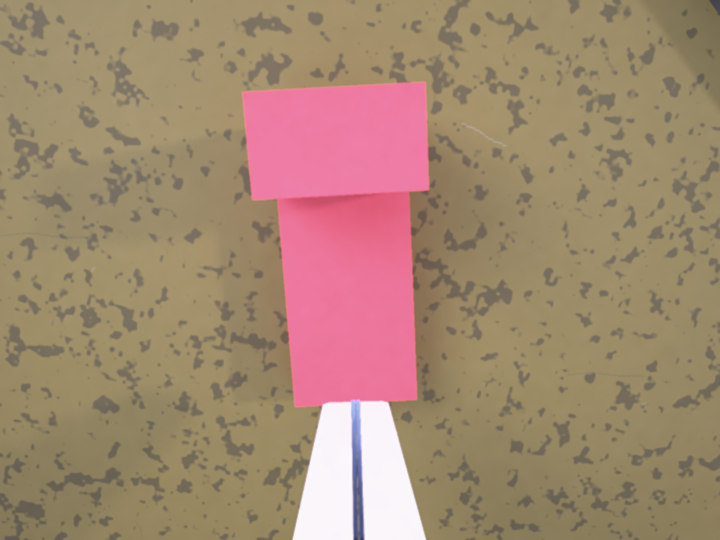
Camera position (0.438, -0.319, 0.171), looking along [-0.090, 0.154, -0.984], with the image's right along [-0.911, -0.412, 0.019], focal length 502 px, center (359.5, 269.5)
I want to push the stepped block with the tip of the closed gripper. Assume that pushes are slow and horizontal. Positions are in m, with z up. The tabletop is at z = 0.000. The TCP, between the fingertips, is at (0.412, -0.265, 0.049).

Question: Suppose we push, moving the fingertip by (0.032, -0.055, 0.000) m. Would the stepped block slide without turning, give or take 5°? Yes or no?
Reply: Yes
